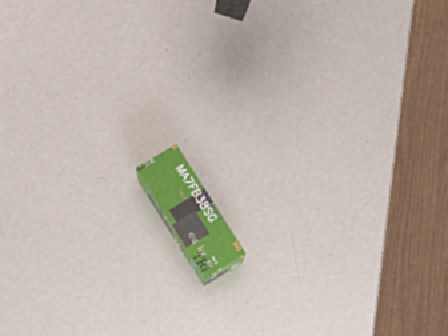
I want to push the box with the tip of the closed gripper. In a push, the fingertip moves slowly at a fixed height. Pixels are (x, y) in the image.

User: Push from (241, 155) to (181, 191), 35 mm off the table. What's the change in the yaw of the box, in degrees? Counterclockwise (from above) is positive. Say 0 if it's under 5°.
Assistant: 26
